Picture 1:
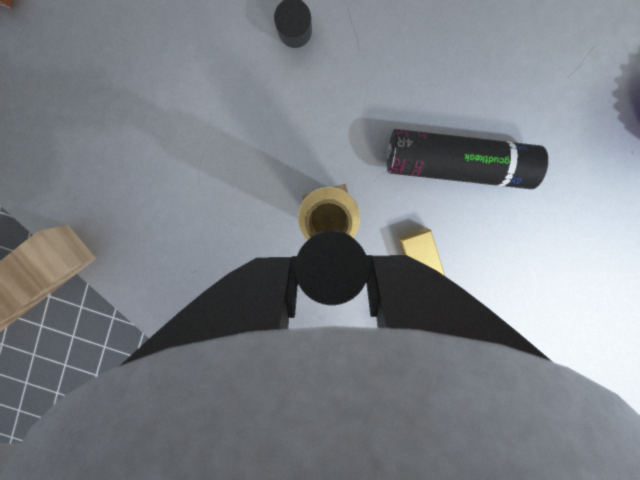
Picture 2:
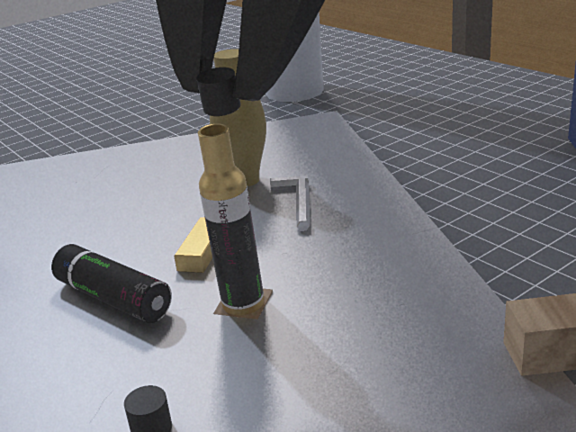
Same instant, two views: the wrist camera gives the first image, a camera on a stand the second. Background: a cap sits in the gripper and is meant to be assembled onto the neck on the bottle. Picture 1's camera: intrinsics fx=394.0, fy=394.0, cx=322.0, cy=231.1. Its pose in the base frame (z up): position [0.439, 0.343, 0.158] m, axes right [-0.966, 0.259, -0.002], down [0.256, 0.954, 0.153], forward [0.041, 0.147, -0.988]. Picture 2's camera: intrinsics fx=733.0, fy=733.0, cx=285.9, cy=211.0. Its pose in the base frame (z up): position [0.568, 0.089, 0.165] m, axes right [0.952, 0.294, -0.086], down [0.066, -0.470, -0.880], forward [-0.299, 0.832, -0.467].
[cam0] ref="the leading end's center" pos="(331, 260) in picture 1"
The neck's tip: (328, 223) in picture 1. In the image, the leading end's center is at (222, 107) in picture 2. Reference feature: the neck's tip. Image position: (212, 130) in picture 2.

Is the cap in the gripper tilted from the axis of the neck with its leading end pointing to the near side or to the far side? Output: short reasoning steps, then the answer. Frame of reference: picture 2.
Leading end at (222, 107)
10 mm back along its center line: (217, 86)
If it were straight, that would be at (218, 86)
The difference has a component of 0.3 px to the near side
At about 0.87 px/mm, that's 0.3 / 0.87 = 0.3 mm
Its rear end leans asin(0.3 / 10) = 2° that way, so its leading end points to the far side
So: Far side
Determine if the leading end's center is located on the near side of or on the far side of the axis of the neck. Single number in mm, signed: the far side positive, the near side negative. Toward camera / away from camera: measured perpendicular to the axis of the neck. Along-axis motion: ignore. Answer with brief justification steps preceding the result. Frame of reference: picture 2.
Leading end at (222, 107), neck at (212, 130)
Gap along the axis ≈ 6.2 mm
Pushed straight on, it lands at (224, 120)
Its miss has a component of 7.4 px to the far side
Scale that way ≈ 0.96 px/mm
Offset = 7.4 / 0.96 = 7.7 mm
So: 7.7
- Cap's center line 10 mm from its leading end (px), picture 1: (331, 265)
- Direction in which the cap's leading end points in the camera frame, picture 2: [0.13, 0.82, 0.56]
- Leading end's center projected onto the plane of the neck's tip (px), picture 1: (331, 257)
